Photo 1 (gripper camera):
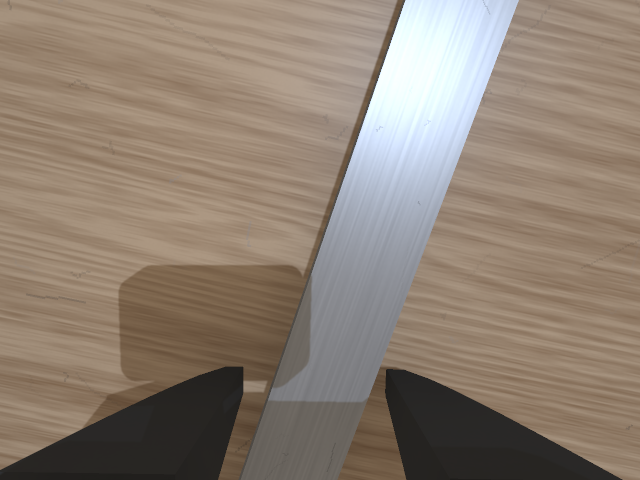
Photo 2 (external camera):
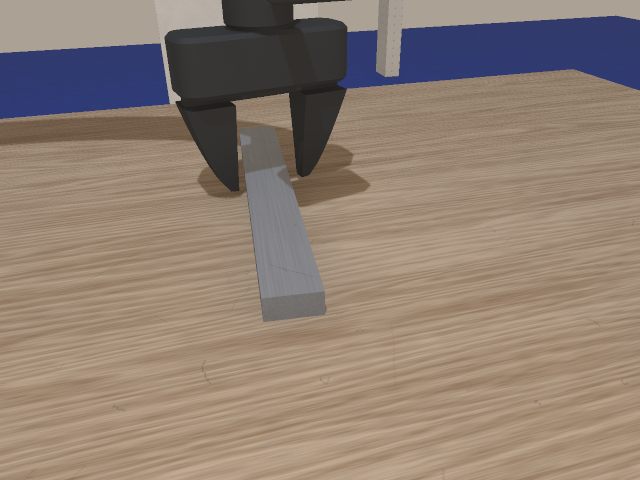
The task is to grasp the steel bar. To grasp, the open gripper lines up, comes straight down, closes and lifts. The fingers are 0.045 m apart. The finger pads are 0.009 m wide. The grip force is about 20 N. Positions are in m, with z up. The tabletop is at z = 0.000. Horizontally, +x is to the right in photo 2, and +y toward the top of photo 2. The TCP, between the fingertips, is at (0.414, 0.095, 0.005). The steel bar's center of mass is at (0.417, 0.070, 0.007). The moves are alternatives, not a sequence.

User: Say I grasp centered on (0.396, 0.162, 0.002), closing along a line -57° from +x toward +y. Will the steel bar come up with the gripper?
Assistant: No

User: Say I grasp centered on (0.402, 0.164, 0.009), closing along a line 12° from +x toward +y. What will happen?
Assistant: It swings in the fingers, since they grip too far from its center of mass.

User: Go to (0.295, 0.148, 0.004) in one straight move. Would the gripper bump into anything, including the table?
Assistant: Yes
